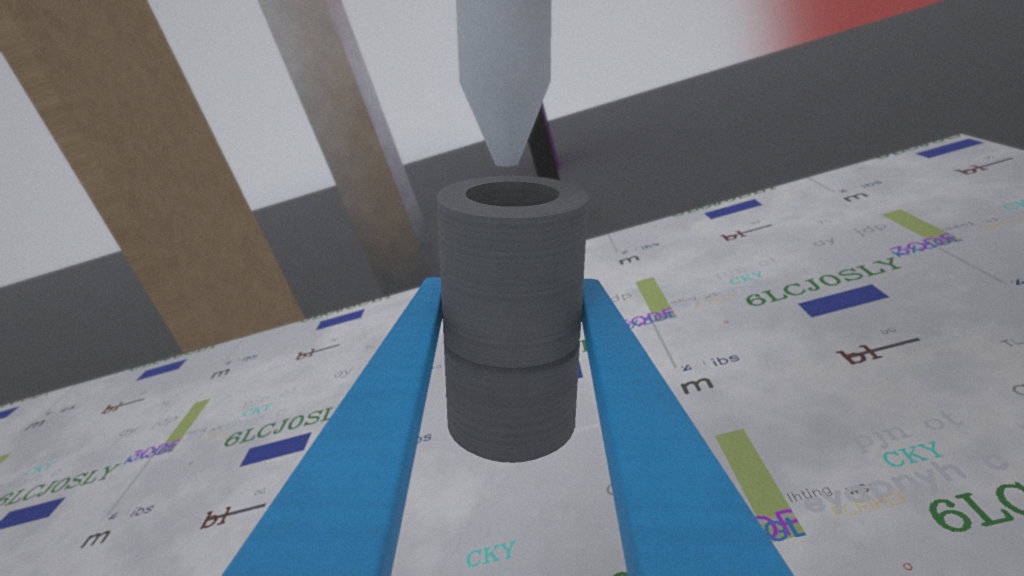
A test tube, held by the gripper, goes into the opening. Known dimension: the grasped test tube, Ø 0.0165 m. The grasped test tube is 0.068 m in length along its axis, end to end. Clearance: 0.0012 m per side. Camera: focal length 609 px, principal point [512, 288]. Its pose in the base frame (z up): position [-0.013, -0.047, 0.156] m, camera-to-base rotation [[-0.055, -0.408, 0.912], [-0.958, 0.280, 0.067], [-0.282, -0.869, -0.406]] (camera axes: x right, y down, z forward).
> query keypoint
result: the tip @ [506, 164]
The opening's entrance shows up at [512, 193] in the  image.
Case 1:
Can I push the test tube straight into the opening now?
Not yet. Tilt the test tube's back end 5 degrees to the near side, pivoting on its tip. Shift the test tube 1.1 mm right and 5.6 mm to the far side. Then push it straight in.

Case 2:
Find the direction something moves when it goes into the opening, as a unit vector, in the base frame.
[0.00, 0.29, -0.96]

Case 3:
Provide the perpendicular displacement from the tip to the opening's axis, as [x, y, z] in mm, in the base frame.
[5.5, -1.4, -0.4]

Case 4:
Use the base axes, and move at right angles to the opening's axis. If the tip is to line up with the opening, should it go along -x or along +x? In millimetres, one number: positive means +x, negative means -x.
5.5

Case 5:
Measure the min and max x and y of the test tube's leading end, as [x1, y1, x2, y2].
[495, 163, 517, 166]

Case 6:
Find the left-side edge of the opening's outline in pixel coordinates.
[465, 193]

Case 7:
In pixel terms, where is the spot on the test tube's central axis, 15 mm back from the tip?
[505, 80]

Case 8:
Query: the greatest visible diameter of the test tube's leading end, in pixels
22 px

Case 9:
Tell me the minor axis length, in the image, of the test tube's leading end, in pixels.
3 px

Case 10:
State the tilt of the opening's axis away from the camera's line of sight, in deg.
75 degrees

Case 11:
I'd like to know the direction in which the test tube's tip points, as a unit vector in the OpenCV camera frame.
[0.02, 0.95, 0.32]

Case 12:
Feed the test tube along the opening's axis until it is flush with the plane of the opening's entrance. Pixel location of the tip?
[506, 200]

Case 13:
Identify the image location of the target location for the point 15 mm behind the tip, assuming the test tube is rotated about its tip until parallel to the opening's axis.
[506, 80]

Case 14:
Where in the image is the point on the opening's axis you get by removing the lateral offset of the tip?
[512, 158]
